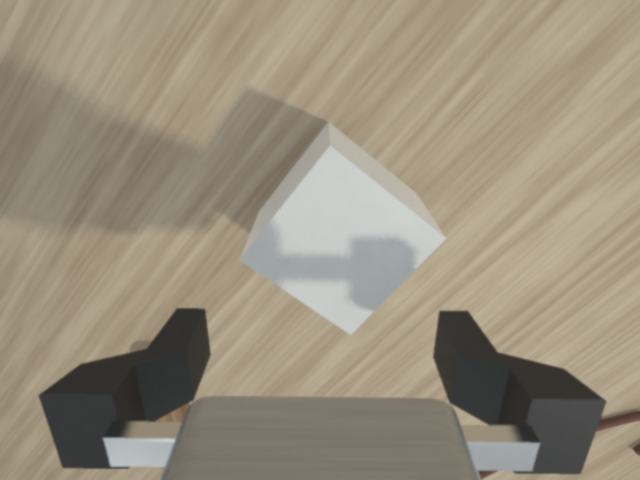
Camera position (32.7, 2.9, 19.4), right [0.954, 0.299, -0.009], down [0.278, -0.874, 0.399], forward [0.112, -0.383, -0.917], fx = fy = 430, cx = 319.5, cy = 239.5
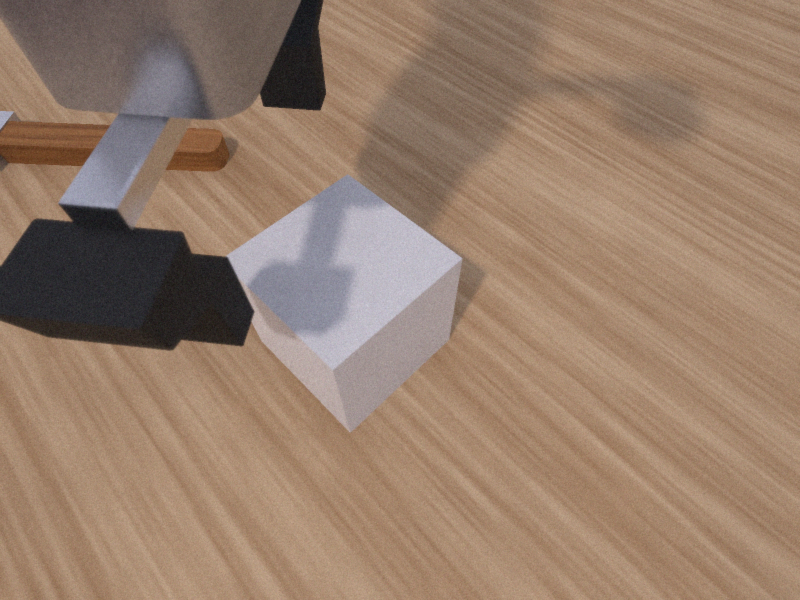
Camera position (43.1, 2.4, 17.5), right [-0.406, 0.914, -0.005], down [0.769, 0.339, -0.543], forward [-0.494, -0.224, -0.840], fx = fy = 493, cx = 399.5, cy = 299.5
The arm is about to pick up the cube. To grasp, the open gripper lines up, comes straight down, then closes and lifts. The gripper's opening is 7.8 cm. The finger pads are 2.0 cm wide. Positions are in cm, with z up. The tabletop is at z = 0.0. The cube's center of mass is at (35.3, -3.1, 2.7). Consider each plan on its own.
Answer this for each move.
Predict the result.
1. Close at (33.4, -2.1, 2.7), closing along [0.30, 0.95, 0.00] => It's held firmly, and lifts cleanly.
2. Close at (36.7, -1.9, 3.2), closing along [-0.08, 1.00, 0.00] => A finger hits the cube on the way in.
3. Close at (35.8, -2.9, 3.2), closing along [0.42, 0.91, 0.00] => It's held firmly, and lifts cleanly.
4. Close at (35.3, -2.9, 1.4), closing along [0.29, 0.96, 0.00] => It's held firmly, and lifts cleanly.
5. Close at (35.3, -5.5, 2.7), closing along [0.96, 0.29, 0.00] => It slips out as the fingers close.
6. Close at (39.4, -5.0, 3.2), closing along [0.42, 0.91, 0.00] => The fingers miss it, and close on air.
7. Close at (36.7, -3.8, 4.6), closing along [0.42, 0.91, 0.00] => It's held firmly, and lifts cleanly.
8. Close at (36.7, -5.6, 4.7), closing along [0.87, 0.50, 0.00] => It slips out as the fingers close.
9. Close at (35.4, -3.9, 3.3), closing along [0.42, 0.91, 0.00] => It's held firmly, and lifts cleanly.
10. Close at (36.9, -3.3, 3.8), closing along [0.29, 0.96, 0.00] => It's held firmly, and lifts cleanly.
